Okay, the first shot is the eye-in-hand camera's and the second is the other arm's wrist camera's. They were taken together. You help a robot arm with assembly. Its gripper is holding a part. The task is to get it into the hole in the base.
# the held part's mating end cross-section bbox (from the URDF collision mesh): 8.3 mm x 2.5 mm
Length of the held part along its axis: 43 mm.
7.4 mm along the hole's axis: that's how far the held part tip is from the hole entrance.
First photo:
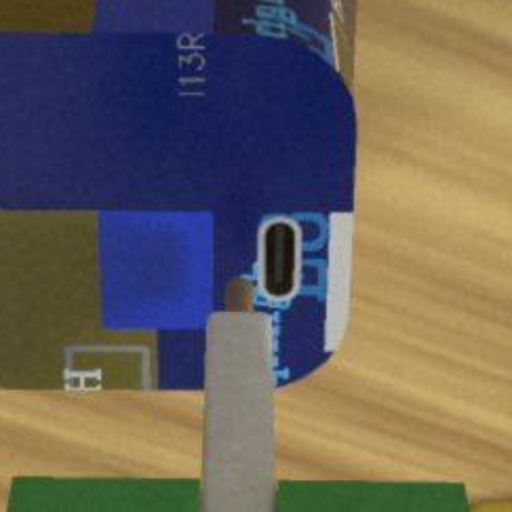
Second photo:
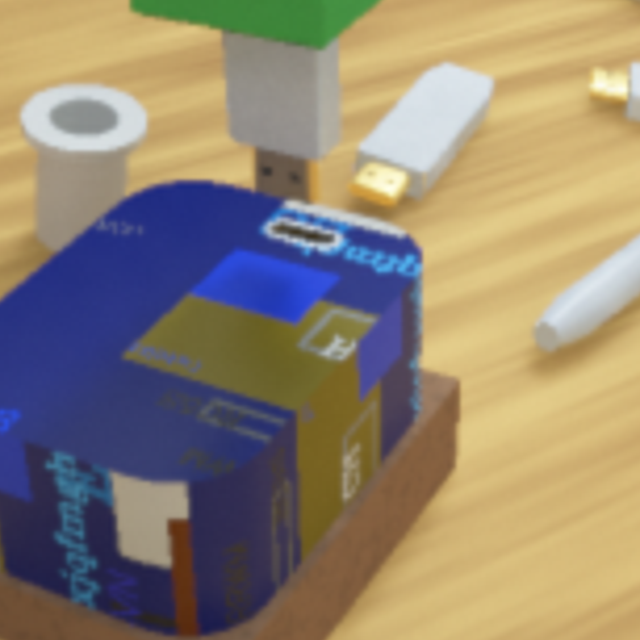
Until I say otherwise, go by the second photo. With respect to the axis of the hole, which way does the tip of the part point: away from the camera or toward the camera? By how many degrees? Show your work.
Tip at (287,194)
10 mm back along its center line: (283,118)
If it were straight, that would be at (284,117)
The difference has a component of 0.2 px toward the camera
At about 4.04 px/mm, that's 0.2 / 4.04 = 0.0 mm
Its back end leans asin(0.0 / 10) = 0° that way
Answer: 0 deg
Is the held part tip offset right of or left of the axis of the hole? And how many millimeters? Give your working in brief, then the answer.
Tip at (287,194), hole at (302,234)
Gap along the axis ≈ 7.4 mm
Pushed straight in, it lands at (289,249)
Its miss has a component of 14.1 px left
Scale that way ≈ 8.42 px/mm
Offset = 14.1 / 8.42 = 1.7 mm
Answer: Left, 1.7 mm
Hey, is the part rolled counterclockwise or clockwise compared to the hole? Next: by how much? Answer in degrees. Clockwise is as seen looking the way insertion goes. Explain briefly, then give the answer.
Across its tip, its midline runs from (256,187) to (318,202)
Matched to the hole, that would run from (256,187) to (318,202)
So it's rolled about 0°
Answer: 0 deg
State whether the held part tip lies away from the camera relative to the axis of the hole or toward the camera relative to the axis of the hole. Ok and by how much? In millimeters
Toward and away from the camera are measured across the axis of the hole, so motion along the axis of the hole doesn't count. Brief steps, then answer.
The second photo: tip at (287,194), hole at (302,234)
The first photo: tip at (239,312), hole at (279,259)
Let g be the gap along the axis, d the offset away from the second photo's camera, and s the offset to the right in the second photo
s ≈ -1.7 mm
In the second photo it looks 4.6 mm out along the axis: 0.86 g + 0.52 d = 4.6
In the first photo it looks -3.8 mm across the axis (right is positive): 0.89 d + 0.45 s = -3.8
Solving: g = 7.4 mm, d = -3.4 mm
Answer: Toward, 3.4 mm
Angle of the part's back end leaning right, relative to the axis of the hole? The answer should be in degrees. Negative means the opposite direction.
0
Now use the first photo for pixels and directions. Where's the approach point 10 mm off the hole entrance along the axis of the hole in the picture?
(282,329)
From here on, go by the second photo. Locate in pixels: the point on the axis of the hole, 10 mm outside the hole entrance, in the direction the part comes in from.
(300,160)
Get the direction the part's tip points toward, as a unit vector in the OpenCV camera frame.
[0.07, 0.85, 0.53]
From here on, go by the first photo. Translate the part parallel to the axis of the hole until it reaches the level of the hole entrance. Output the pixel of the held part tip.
(239,261)
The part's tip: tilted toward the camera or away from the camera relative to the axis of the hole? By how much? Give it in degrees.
0 deg
